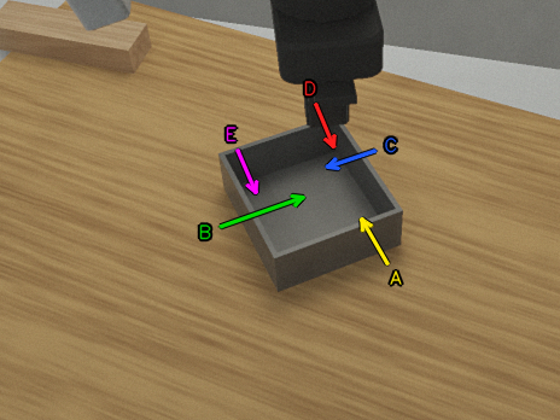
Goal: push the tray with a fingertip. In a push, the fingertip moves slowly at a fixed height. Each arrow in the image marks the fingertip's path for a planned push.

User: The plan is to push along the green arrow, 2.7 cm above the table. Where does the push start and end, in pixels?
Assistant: From (221, 226) to (302, 197)

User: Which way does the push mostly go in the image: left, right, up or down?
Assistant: right

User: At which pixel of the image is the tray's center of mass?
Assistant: (309, 203)

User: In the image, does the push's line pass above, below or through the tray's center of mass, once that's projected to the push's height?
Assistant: Through it

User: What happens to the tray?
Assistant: It slides along with almost no turn.
